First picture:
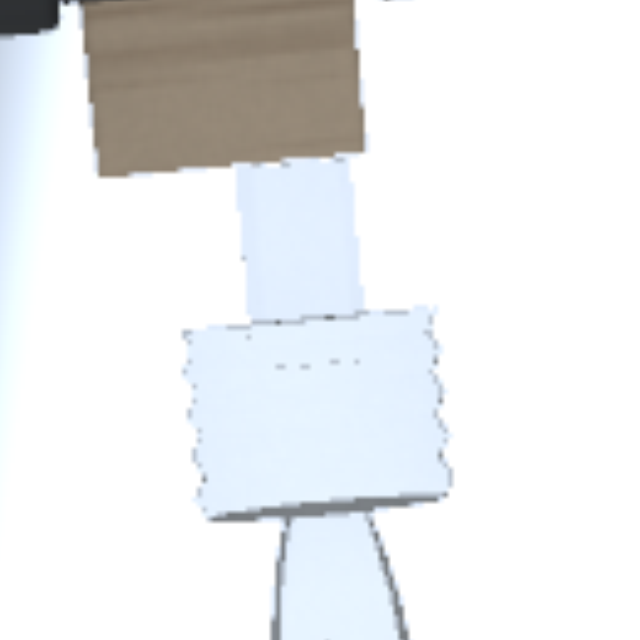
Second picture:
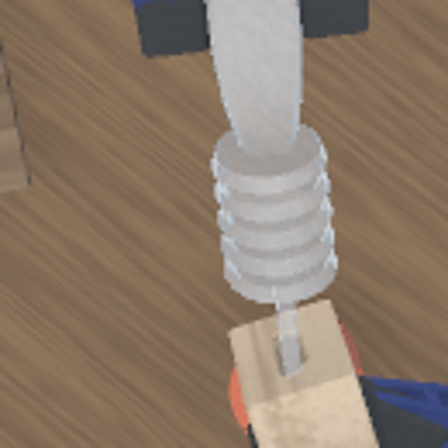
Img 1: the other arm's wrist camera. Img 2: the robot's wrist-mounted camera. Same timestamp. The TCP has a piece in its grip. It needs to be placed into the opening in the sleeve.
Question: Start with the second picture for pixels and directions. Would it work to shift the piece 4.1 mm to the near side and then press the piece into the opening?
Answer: No. That move goes the wrong way. Tilt the piece's rear end 10° left, pivoting on its tip. Turn it 3° counterclockwise, as seen from its rear end. Move the piece 4.1 mm to the far side. Then slide it straight in.
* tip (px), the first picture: [293, 163]
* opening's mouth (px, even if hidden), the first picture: [229, 154]
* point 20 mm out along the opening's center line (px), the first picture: [257, 448]
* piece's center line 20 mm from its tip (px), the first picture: [322, 465]
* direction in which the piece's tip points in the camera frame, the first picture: [-0.09, -0.99, 0.05]
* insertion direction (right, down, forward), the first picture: [-0.10, -0.99, -0.14]
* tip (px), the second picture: [291, 360]
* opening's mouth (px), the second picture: [289, 350]
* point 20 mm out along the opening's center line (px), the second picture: [232, 176]
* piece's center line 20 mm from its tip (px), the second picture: [270, 174]
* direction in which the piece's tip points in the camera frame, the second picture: [0.13, 0.94, 0.33]
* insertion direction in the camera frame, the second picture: [0.30, 0.90, 0.32]
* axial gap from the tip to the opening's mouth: 1.0 mm
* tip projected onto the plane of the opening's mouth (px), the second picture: [294, 369]
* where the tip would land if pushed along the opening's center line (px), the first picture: [291, 148]

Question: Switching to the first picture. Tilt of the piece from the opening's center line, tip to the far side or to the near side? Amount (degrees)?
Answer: 10° to the far side
